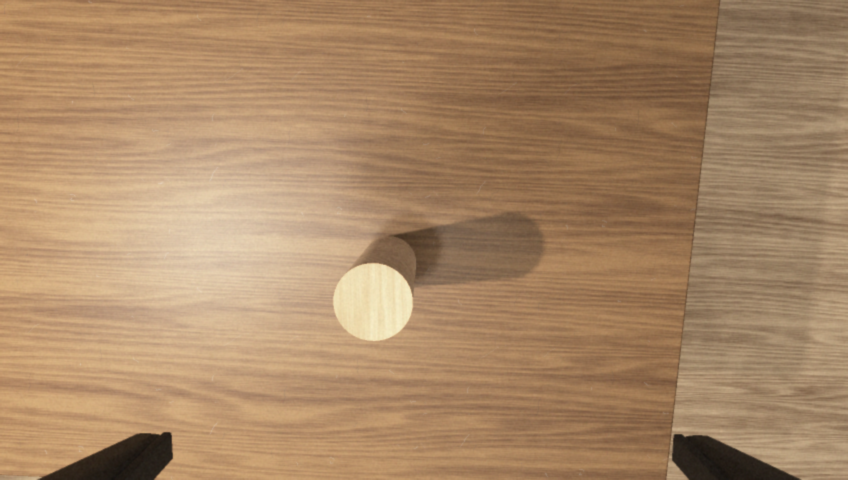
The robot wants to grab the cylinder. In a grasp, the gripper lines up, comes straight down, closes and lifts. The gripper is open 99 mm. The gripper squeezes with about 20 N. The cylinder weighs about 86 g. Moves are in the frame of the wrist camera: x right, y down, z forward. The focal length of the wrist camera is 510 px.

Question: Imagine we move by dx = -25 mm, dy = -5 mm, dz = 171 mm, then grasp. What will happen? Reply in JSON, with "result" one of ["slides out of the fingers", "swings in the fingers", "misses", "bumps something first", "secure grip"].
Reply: {"result": "secure grip"}
